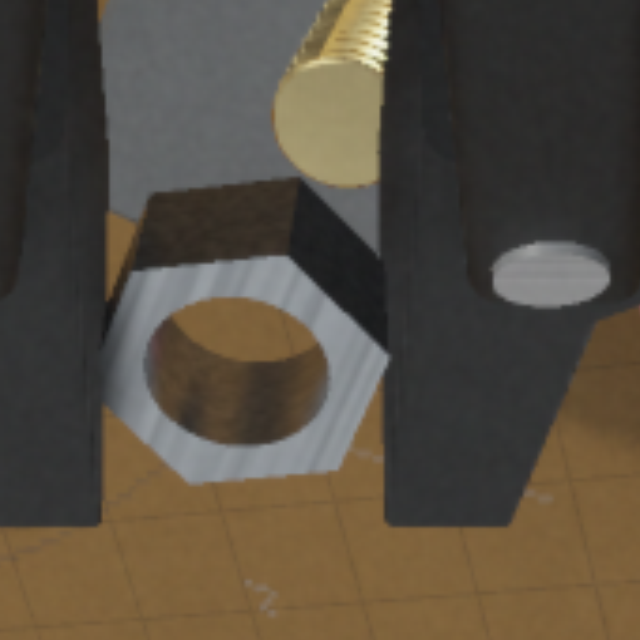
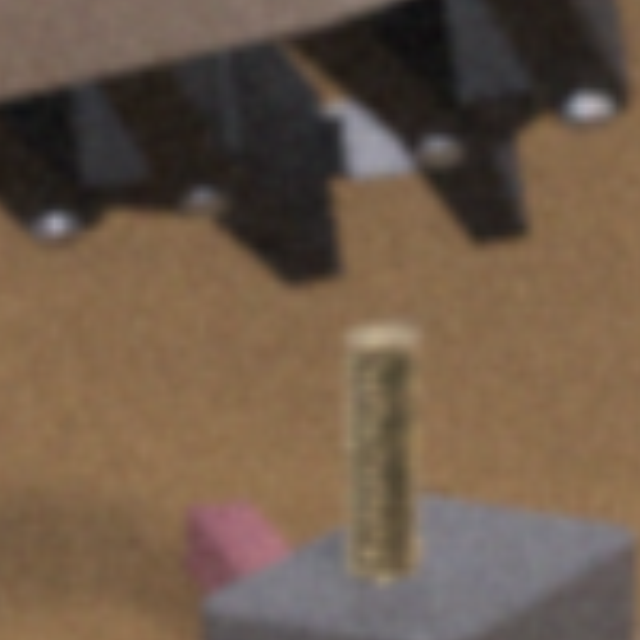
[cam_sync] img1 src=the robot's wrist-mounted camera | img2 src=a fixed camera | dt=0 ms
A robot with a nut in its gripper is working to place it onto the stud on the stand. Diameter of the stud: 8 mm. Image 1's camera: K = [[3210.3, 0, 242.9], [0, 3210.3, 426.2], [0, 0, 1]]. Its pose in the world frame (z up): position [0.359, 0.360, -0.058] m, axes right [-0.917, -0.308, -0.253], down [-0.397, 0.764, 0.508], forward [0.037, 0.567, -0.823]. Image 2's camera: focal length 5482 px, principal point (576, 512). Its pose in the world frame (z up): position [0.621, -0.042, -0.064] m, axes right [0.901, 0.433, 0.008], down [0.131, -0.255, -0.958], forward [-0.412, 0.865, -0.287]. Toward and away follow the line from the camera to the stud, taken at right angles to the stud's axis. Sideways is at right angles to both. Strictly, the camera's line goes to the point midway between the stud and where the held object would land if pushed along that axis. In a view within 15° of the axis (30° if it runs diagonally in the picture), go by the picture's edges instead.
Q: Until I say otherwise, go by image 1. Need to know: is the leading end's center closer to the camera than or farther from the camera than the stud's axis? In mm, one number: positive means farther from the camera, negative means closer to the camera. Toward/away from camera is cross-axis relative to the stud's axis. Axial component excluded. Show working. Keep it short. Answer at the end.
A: Image 1: leading end at (251, 289), stud at (340, 125)
Image 2: leading end at (387, 170), stud at (382, 335)
Let g be the gap along the axis, d the offset away from image 1's camera, and s the offset to the right in image 1
s ≈ -0.1 mm
In image 1 it looks 9.1 mm out along the axis: 0.49 g + 0.87 d = 9.1
In image 2 it looks 16.9 mm out along the axis: 0.97 g + 0.21 d + 0.14 s = 16.9
Solving: g = 17.3 mm, d = 0.7 mm
Answer: 0.7

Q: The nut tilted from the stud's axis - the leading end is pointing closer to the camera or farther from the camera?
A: closer

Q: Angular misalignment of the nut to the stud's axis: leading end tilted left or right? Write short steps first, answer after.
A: Leading end at (251, 289)
10 mm back along its center line: (229, 414)
If it were straight, that would be at (198, 391)
The difference has a component of 38.3 px right
At about 21.45 px/mm, that's 38.3 / 21.45 = 1.8 mm
Its rear end leans asin(1.8 / 10) = 10° that way, so its leading end points left
Answer: left
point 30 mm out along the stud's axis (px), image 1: (190, 408)
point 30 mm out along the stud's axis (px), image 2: (382, 49)
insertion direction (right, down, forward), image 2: [-0.01, 0.96, 0.29]
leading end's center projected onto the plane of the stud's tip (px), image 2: (387, 333)
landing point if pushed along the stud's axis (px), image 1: (333, 136)

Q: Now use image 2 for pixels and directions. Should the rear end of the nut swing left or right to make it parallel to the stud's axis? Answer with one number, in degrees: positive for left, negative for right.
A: -7

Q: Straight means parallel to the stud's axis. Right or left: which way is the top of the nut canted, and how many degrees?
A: Left, 7 degrees

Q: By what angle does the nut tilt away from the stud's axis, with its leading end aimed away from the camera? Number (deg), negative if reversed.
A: -8

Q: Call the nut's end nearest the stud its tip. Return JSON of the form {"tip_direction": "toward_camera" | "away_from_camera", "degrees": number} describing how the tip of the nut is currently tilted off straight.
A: {"tip_direction": "toward_camera", "degrees": 8}
